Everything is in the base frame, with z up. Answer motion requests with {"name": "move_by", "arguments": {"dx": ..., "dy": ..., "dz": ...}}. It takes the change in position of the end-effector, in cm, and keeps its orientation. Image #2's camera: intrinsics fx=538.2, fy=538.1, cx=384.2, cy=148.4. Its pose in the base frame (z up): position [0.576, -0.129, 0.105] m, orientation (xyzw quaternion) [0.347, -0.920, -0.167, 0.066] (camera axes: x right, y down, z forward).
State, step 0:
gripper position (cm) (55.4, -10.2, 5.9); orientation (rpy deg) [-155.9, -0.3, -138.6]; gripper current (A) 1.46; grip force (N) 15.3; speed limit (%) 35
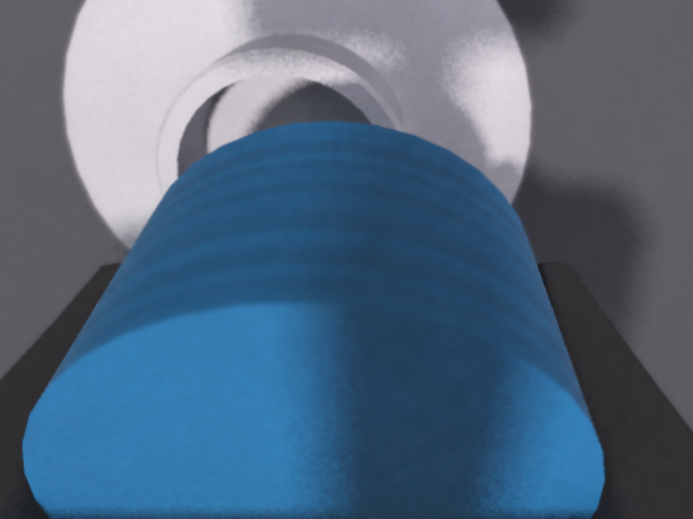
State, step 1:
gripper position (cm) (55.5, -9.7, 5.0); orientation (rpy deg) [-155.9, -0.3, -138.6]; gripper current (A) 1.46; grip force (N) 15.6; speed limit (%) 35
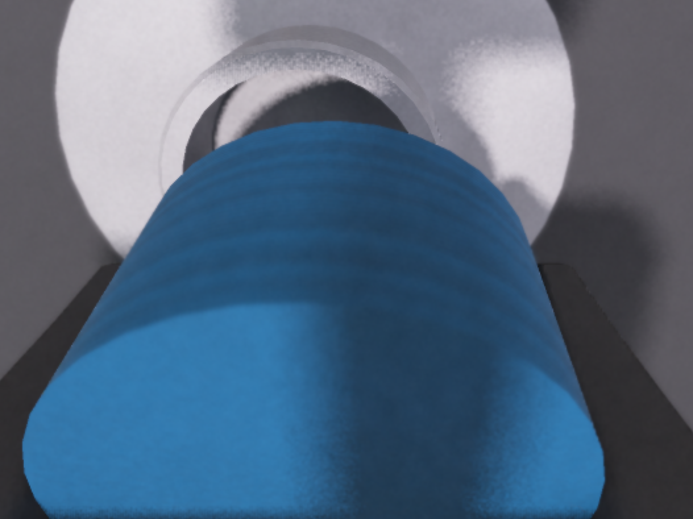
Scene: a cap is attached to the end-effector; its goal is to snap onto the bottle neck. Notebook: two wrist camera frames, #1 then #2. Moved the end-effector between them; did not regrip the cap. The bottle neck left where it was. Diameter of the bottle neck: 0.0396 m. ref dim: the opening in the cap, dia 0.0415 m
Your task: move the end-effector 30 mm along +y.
{"name": "move_by", "arguments": {"dx": 0.0, "dy": 3.0, "dz": 0.0}}
